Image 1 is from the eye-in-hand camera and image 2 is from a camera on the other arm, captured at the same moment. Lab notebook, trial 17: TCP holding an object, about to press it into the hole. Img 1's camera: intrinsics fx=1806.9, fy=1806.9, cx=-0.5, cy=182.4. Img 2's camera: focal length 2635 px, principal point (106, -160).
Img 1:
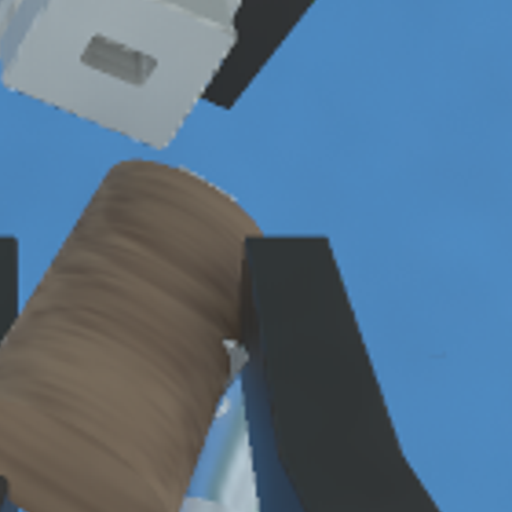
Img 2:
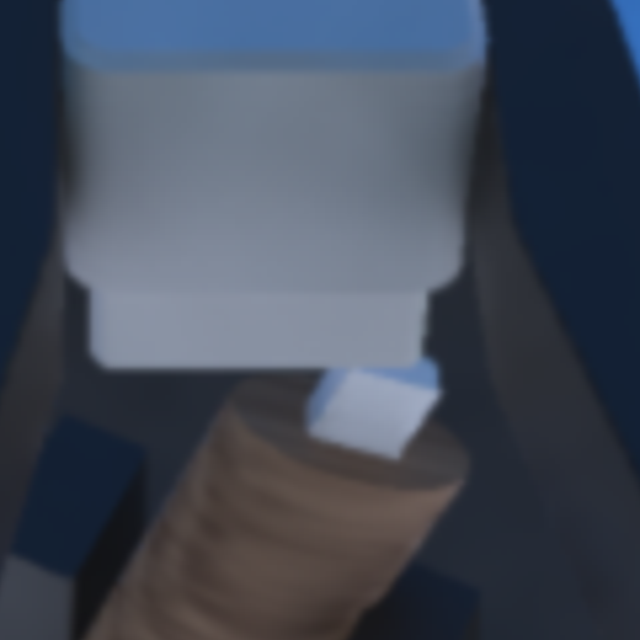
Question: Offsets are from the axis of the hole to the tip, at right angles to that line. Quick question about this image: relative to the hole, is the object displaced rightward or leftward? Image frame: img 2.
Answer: It's displaced rightward.

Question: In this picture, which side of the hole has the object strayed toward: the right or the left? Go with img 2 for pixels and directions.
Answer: It has strayed toward the right.

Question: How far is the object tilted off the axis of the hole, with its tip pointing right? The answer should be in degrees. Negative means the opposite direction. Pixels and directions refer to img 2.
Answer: 20.4

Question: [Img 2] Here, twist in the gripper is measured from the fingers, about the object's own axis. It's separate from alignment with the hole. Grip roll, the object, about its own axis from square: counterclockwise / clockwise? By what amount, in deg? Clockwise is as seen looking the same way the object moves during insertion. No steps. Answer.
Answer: clockwise, 27.8°

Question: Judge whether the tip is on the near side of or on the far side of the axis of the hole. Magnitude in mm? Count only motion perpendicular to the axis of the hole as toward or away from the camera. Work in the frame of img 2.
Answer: far side, 4.3 mm

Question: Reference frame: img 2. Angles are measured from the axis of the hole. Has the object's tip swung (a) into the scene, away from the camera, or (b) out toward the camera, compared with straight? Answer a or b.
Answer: a

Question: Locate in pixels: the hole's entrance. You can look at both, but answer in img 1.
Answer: (118, 60)

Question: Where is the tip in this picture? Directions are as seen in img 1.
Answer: (201, 191)

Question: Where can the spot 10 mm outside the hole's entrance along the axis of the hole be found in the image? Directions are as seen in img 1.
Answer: (128, 118)

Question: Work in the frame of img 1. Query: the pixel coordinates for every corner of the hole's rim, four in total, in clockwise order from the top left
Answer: (94, 32), (159, 60), (142, 88), (77, 61)

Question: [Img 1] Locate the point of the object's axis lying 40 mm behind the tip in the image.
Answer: (93, 414)

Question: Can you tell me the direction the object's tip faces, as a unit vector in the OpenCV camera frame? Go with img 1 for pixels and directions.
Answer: [0.28, -0.38, 0.88]

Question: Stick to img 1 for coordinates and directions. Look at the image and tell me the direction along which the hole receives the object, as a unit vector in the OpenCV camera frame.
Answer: [-0.03, -0.56, 0.83]

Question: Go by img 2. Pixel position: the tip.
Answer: (394, 365)

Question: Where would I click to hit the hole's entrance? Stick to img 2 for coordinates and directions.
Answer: (252, 273)

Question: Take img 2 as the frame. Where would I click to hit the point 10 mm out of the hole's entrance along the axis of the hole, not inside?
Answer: (246, 392)

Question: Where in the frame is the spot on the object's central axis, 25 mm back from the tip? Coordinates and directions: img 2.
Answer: (233, 614)

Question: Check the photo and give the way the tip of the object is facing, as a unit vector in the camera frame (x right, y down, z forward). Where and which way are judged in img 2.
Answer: [0.35, -0.75, -0.56]

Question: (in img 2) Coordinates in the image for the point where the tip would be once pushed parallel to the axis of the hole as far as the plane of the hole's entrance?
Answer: (407, 231)

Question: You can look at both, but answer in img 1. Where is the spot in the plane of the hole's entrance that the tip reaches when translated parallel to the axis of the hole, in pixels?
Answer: (186, 123)
